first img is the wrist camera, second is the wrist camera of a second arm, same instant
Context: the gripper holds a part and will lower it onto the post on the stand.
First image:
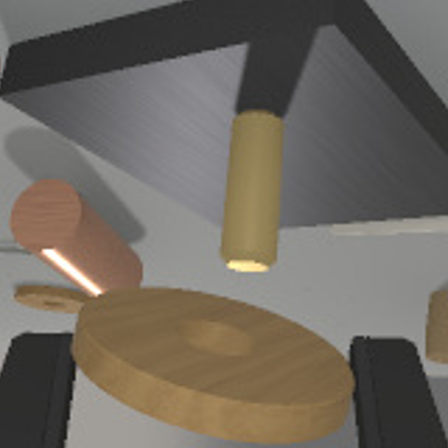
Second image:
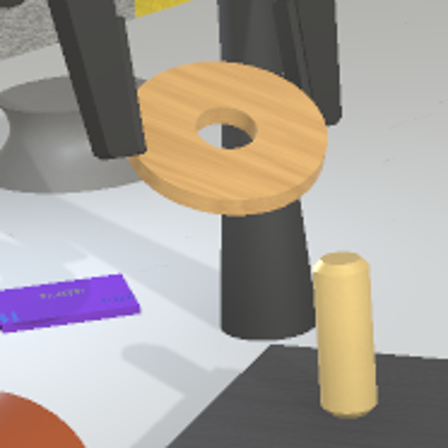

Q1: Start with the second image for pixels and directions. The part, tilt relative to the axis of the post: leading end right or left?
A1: Left
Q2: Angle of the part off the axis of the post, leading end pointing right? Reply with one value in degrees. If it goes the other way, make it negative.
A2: -10
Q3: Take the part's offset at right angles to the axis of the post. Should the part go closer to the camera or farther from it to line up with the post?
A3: Closer
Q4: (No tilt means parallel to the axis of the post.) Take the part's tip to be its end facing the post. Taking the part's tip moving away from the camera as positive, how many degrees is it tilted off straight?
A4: 28°
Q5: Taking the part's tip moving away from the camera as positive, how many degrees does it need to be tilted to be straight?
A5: -28°
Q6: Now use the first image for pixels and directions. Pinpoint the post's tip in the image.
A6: (247, 266)
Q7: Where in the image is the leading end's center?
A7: (216, 337)
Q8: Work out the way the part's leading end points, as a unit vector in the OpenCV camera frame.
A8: [0.22, -0.98, 0.05]
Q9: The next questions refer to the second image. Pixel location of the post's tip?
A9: (340, 258)
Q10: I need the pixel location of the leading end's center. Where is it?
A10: (224, 144)
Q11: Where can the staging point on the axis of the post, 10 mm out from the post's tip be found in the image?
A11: (337, 204)
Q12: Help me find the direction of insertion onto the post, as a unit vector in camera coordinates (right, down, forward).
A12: [0.07, 0.98, 0.21]
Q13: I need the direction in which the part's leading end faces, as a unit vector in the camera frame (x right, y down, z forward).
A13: [-0.10, 0.77, 0.64]
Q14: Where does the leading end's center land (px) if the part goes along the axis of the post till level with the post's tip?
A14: (230, 230)
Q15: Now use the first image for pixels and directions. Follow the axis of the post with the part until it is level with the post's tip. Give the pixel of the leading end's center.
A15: (227, 215)
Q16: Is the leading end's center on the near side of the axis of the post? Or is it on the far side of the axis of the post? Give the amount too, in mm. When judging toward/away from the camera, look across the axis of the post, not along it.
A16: 28 mm to the near side
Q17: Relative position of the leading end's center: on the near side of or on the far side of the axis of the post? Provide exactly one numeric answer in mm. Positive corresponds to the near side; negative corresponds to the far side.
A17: 28
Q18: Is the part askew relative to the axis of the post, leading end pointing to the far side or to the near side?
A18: Near side
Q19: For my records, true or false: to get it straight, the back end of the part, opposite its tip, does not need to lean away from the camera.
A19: True
